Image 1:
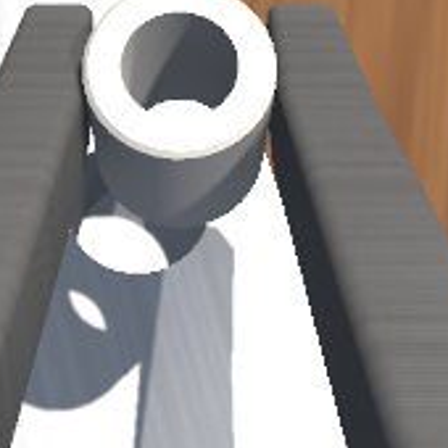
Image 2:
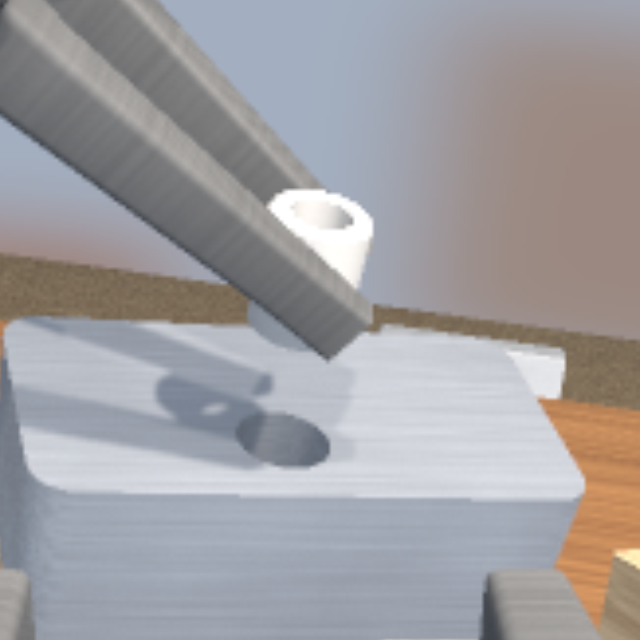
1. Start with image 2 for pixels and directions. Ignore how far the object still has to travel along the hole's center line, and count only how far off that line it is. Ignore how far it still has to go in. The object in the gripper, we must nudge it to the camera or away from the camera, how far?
Away from the camera, 5.7 mm.

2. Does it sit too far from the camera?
No.

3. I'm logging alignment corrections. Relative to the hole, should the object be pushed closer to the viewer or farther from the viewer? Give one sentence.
It should be pushed farther from the viewer.

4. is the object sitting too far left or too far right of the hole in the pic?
too far left
